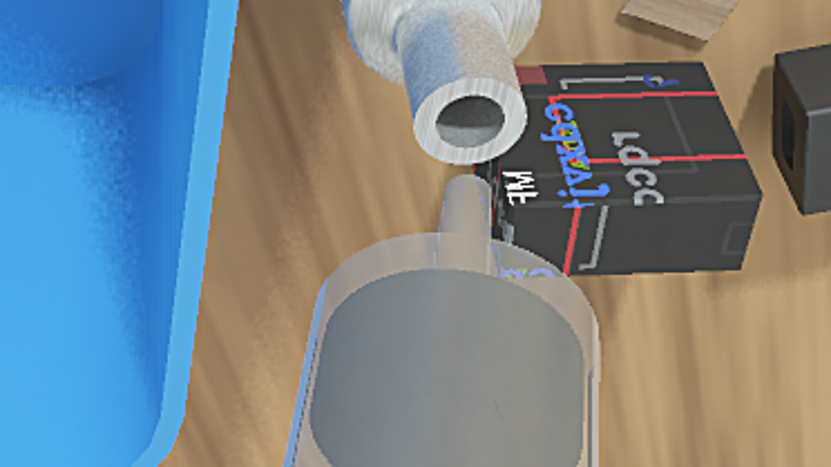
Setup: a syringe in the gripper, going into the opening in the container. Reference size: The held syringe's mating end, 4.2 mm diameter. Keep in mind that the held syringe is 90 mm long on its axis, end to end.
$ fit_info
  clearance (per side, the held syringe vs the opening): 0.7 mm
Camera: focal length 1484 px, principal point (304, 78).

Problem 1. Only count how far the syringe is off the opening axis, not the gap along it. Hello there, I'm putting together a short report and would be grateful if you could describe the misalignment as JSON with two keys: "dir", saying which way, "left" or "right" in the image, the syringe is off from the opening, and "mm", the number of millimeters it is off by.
{"dir": "left", "mm": 1.3}
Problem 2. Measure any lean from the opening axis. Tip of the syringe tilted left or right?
Right
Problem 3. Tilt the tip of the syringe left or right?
Left
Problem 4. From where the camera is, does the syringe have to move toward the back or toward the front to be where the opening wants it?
back
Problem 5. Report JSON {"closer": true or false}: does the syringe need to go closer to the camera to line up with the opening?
{"closer": false}
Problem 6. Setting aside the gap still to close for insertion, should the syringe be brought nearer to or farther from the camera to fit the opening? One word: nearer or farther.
farther
